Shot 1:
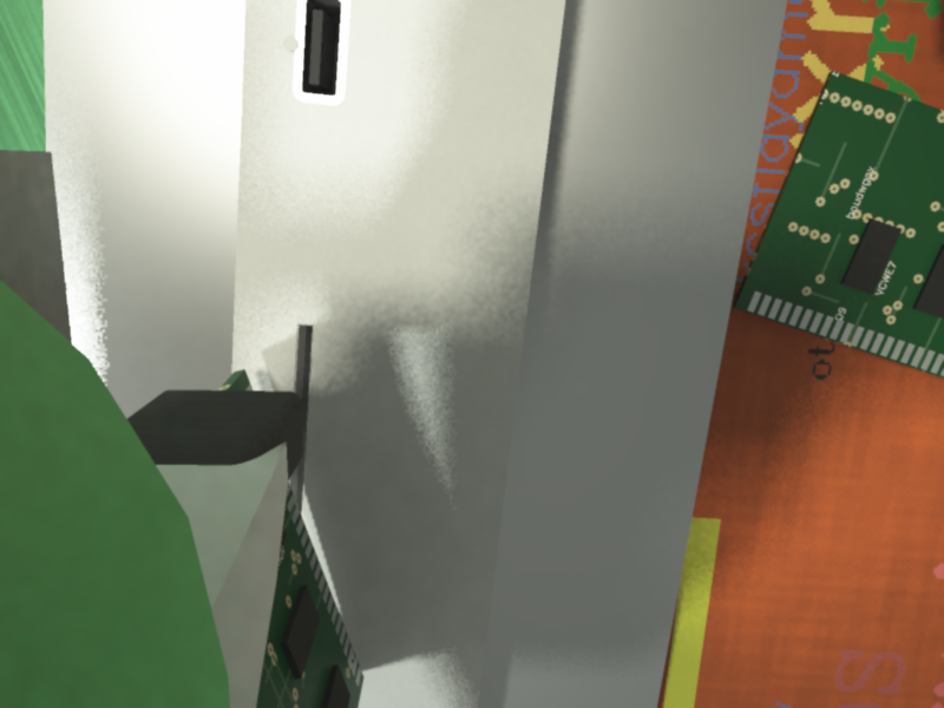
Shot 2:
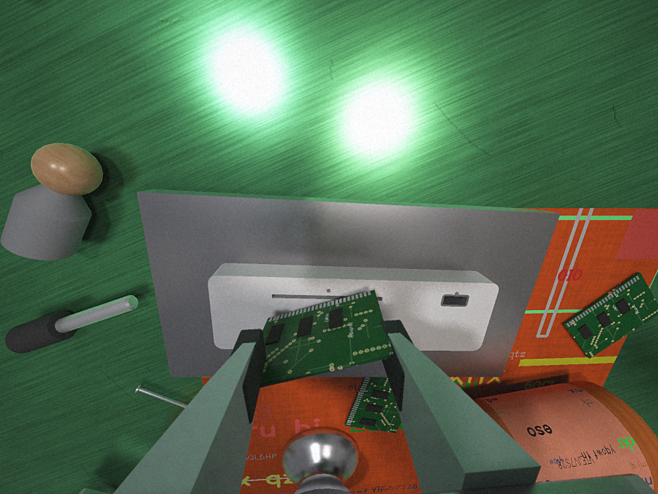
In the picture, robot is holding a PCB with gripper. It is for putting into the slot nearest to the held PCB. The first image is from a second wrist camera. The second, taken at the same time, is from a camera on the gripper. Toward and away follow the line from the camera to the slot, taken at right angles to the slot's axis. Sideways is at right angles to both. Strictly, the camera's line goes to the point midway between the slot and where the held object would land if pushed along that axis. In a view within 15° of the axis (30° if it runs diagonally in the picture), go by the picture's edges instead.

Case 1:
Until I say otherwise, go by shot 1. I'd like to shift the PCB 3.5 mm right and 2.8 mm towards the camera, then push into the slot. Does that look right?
Not yet. That move goes the wrong way. Swing the PCB's back end 5° towards the camera, pivoting on its leading end. Twist it 21° clockwise, as seen from its back end. Move the PCB 3.5 mm left and 2.8 mm towards the camera. Then push it straight in.

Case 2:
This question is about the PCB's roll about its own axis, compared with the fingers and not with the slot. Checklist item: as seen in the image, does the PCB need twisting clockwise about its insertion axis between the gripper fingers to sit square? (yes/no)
Yes
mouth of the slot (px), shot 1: [295, 499]
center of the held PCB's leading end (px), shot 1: [303, 534]
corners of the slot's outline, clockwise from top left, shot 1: [298, 327], [312, 328], [292, 655], [280, 654]
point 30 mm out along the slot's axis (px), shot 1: [240, 604]
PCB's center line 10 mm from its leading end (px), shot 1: [288, 572]
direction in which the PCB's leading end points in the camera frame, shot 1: [0.01, -0.32, 0.95]
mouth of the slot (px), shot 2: [328, 297]
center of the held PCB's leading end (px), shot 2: [320, 305]
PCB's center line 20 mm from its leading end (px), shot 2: [317, 331]
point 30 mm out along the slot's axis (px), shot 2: [332, 337]
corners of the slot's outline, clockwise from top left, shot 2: [272, 294], [381, 297], [381, 300], [272, 298]
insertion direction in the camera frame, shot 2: [-0.06, -0.33, 0.94]
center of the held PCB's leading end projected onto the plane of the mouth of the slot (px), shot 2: [320, 301]
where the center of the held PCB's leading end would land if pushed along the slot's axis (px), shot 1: [308, 523]
